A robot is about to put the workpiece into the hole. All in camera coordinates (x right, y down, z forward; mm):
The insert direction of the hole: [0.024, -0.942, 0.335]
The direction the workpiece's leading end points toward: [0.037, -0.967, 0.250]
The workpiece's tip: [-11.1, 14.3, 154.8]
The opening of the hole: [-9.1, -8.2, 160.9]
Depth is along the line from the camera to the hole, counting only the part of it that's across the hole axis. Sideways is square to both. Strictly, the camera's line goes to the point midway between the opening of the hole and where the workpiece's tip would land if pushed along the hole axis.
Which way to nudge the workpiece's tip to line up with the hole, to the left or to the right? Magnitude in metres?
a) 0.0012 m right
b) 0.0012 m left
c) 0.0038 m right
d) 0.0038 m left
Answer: a
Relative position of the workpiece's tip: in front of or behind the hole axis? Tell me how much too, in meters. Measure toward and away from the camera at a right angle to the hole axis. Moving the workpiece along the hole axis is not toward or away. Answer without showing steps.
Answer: behind, 0.0019 m
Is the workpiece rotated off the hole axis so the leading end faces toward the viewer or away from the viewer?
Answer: toward
